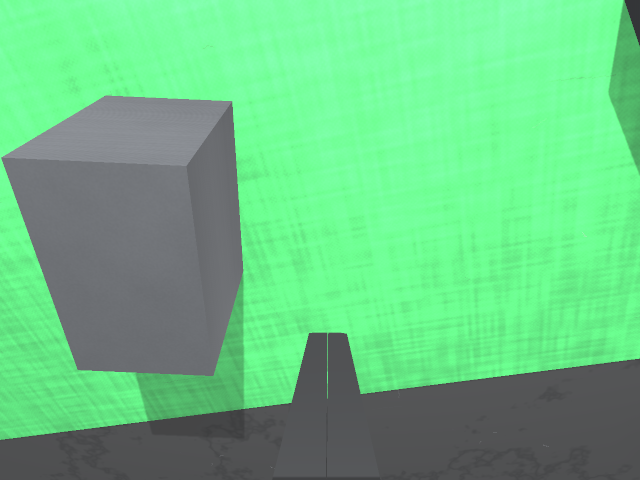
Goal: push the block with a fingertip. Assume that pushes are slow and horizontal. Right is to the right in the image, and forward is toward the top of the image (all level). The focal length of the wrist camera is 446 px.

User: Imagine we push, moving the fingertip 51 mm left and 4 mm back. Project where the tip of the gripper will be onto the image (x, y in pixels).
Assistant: (177, 347)

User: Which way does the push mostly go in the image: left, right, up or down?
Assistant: left

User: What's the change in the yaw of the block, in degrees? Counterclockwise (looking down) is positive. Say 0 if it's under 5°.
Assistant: -20
